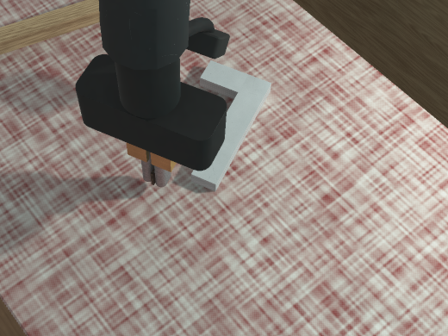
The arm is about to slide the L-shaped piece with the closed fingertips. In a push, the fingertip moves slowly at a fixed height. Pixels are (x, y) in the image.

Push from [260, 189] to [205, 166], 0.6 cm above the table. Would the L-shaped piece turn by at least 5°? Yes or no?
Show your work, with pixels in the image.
In the image, it goes mostly left.
The center of mass is at [230, 117].
The push's line passes below the center of mass.
Pushing left, below the center of mass, turns it clockwise.
Answer: Yes
